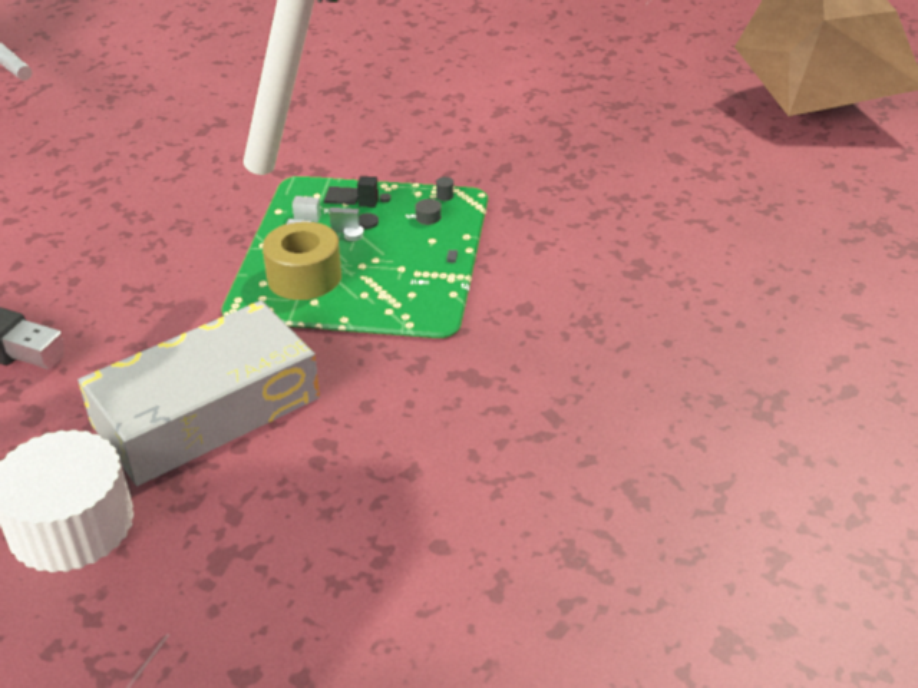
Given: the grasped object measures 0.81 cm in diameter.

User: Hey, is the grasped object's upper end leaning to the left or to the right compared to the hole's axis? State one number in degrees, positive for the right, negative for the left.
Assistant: 15
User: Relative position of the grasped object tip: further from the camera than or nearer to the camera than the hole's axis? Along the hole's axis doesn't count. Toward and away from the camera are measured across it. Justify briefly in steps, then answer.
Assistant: Tip at (259, 163), hole at (300, 242)
Gap along the axis ≈ 20.3 mm
Pushed straight in, it lands at (268, 227)
Its miss has a component of 17.9 px further from the camera
Scale that way ≈ 2.11 px/mm
Offset = 17.9 / 2.11 = 8.5 mm
Answer: Further
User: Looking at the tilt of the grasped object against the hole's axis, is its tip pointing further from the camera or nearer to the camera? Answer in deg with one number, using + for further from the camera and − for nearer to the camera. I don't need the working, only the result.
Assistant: 14
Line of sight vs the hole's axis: 55°
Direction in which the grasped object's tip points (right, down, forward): [-0.28, 0.61, 0.74]
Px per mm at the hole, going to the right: 3.8
